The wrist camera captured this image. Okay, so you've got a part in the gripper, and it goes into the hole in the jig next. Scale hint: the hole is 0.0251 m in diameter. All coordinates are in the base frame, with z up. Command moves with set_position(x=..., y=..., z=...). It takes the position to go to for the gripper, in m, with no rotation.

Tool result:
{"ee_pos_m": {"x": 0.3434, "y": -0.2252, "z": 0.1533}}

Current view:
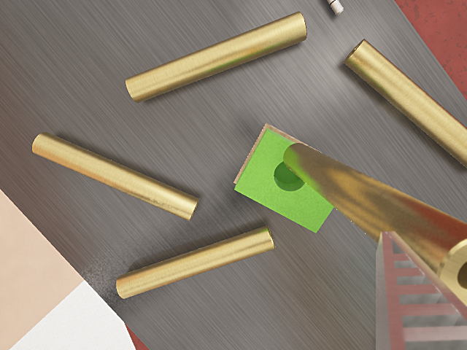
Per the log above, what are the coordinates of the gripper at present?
{"x": 0.3434, "y": -0.2252, "z": 0.1533}
